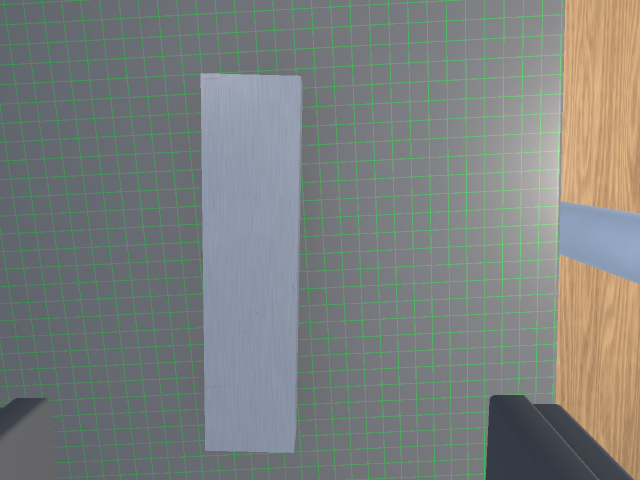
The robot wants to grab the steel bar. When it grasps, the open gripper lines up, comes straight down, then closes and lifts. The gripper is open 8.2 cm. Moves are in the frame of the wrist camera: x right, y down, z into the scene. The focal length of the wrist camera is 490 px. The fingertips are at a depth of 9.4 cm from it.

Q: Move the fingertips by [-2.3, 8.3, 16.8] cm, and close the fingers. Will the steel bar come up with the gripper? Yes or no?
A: No

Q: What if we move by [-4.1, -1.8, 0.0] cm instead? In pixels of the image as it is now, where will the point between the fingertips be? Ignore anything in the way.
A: [57, 363]

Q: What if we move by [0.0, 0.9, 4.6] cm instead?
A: [287, 418]
